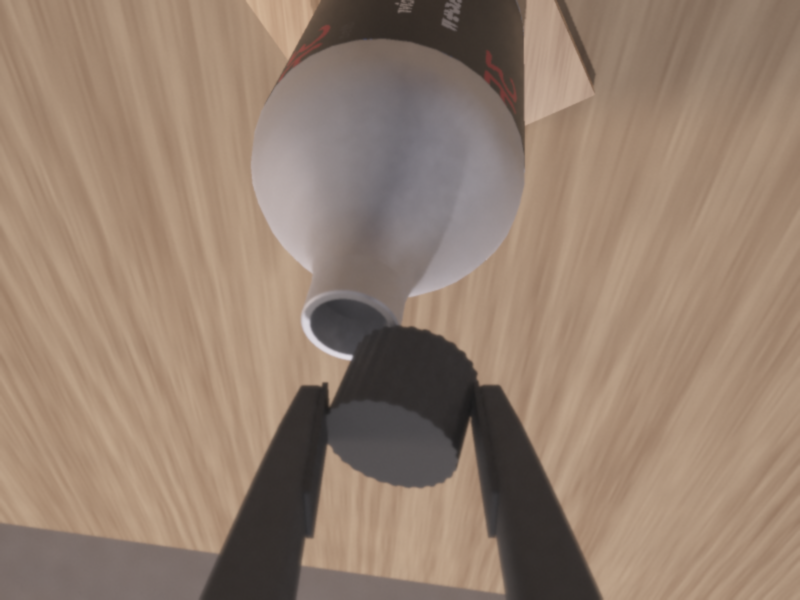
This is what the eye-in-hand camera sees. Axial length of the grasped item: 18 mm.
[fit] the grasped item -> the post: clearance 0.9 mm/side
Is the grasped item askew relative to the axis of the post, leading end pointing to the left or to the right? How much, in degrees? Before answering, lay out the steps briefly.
Leading end at (415, 371)
10 mm back along its center line: (401, 412)
If it were straight, that would be at (409, 413)
The difference has a component of 8.5 px to the left
At about 5.52 px/mm, that's 8.5 / 5.52 = 1.5 mm
Its tail end leans asin(1.5 / 10) = 9° that way, so its leading end points to the right
=> right, 9 degrees
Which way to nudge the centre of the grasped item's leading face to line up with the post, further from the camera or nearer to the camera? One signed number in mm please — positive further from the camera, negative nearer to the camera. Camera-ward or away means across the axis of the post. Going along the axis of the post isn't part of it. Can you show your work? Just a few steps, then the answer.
Leading end at (415, 371), post at (349, 328)
Gap along the axis ≈ 2.0 mm
Pushed straight on, it lands at (416, 363)
Its miss has a component of 21.9 px further from the camera
Scale that way ≈ 3.49 px/mm
Offset = 21.9 / 3.49 = 6.3 mm
=> -6.3
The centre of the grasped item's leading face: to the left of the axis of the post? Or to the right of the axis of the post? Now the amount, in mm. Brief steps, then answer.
Leading end at (415, 371), post at (349, 328)
Gap along the axis ≈ 2.0 mm
Pushed straight on, it lands at (416, 363)
Its miss has a component of 72.4 px to the right
Scale that way ≈ 5.26 px/mm
Offset = 72.4 / 5.26 = 13.8 mm
=> right, 13.8 mm
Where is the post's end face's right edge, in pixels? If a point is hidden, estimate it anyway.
(399, 337)
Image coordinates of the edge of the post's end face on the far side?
(345, 360)
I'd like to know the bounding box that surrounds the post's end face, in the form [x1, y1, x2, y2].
[300, 291, 399, 361]
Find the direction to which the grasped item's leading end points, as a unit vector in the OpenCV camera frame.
[0.28, -0.66, 0.70]
